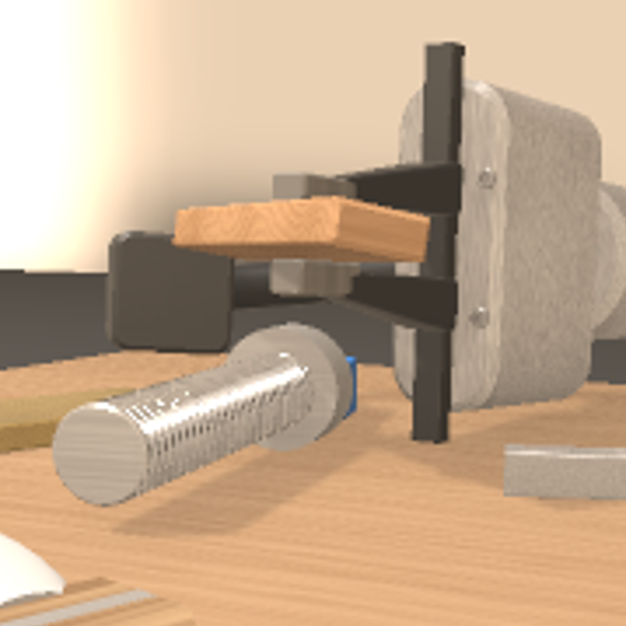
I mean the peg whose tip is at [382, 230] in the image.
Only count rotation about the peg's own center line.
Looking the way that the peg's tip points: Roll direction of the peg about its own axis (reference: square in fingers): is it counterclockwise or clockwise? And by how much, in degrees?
Counterclockwise, 7°
